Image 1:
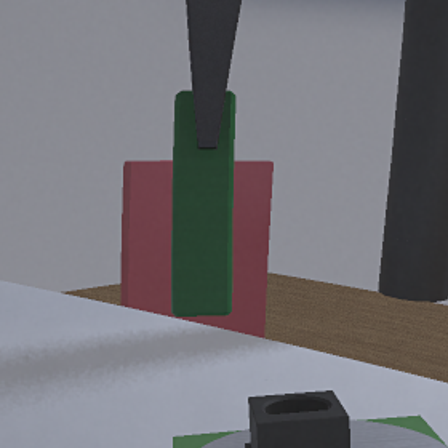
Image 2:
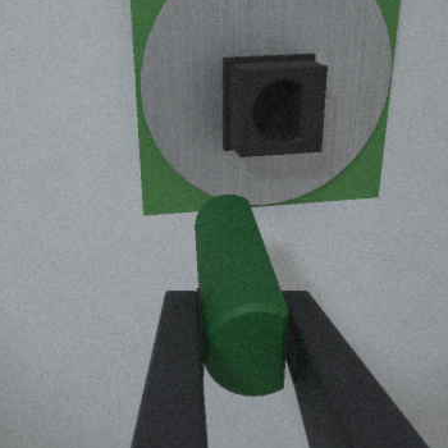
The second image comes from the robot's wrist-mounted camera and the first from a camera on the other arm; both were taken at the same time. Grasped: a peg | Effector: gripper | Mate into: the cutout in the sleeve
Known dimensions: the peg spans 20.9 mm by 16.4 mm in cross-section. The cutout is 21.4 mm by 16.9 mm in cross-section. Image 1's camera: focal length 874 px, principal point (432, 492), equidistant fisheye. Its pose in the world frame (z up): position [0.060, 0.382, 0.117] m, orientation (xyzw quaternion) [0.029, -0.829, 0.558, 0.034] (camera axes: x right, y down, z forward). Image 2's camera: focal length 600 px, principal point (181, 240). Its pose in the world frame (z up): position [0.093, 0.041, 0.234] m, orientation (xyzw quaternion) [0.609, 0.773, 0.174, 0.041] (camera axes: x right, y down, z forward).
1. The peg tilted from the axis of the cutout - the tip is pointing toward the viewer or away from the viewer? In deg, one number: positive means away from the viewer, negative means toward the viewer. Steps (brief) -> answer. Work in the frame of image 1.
If it were straight, the peg would be seen about 79° from end-on
It's seen about 87° from end-on
Its back end leans 87 - 79 = 8° away from the viewer, so its tip points toward the viewer
Answer: -8

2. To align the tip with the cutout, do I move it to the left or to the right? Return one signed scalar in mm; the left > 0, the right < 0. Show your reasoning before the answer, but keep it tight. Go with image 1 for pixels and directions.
Tip at (201, 315), cutout at (296, 405)
Gap along the axis ≈ 27.1 mm
Pushed straight in, it lands at (206, 391)
Its miss has a component of 89.1 px to the left
Scale that way ≈ 2.94 px/mm
Offset = 89.1 / 2.94 = 30.3 mm
Answer: -30.3

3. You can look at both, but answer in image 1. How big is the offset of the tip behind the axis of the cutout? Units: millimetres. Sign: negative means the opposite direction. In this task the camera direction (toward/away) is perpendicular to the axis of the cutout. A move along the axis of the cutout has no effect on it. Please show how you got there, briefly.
Image 1: tip at (201, 315), cutout at (296, 405)
Image 2: tip at (227, 225), cutout at (283, 112)
Let g be the gap along the axis, d the offset away from image 1's camera, and s the offset to the right in image 1
s ≈ -30.3 mm
In image 1 it looks 32.3 mm out along the axis: 0.95 g + 0.3 d + 0.02 s = 32.3
In image 2 it looks 4.6 mm out along the axis: 0.36 g - 0.81 d - 0.45 s = 4.6
Solving: g = 27.3 mm, d = 23.3 mm
Answer: 23.3

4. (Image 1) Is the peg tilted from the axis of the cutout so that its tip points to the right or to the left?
Left
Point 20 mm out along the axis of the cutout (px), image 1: (294, 346)
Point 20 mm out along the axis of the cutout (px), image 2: (303, 125)
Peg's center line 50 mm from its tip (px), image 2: (243, 294)
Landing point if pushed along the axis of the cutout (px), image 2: (211, 197)

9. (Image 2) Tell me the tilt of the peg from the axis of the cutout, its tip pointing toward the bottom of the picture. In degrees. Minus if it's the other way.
3

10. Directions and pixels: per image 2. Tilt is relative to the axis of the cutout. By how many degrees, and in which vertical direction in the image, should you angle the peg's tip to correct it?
3° up

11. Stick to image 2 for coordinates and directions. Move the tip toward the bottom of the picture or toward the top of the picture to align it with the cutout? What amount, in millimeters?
Up, 29.2 mm

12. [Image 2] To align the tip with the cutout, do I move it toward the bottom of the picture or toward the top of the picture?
Up
